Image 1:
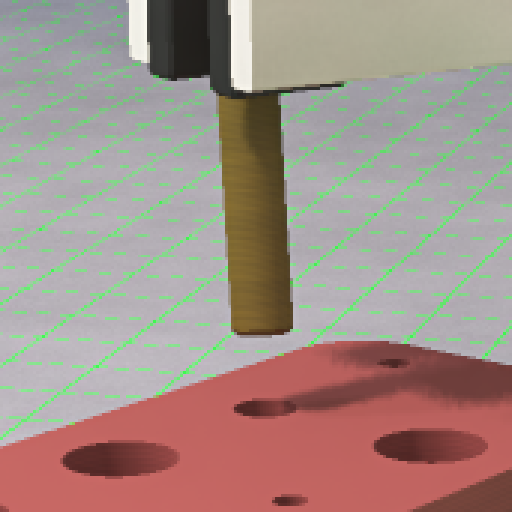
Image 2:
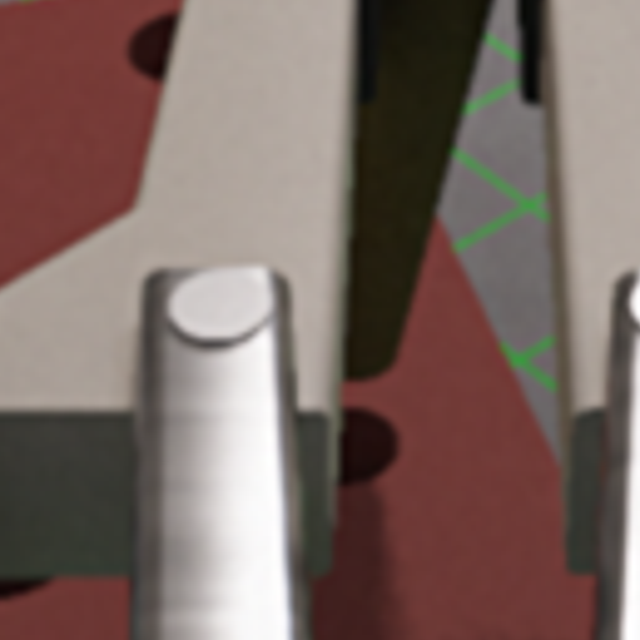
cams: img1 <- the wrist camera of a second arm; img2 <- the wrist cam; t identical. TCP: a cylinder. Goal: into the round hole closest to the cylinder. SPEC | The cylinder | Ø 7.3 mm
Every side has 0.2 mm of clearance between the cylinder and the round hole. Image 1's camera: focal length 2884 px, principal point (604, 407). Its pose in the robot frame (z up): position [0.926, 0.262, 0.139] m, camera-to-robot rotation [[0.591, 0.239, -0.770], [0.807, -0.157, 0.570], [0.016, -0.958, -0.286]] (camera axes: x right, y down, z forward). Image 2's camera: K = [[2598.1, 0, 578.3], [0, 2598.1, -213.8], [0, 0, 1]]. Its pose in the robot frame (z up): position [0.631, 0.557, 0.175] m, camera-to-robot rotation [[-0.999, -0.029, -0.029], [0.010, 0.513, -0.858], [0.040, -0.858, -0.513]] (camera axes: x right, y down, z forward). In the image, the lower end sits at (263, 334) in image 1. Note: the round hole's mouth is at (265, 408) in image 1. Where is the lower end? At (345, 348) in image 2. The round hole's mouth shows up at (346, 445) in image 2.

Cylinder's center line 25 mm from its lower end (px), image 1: (249, 119)
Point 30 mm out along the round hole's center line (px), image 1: (260, 157)
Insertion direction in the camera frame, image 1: [-0.02, 0.96, 0.29]
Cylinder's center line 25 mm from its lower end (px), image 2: (414, 77)
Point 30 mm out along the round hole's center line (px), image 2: (343, 107)
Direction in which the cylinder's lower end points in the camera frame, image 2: [-0.23, 0.81, 0.55]
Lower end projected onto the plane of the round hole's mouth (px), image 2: (346, 443)
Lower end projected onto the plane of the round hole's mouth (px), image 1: (264, 408)
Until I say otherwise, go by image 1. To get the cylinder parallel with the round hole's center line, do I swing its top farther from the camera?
No
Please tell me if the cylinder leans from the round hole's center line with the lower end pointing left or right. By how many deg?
Right, 2 degrees
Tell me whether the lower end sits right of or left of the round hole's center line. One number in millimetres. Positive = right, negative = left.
-0.1
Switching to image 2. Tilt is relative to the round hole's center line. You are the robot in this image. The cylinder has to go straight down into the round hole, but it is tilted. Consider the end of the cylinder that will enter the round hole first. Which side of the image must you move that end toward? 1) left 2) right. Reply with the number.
2
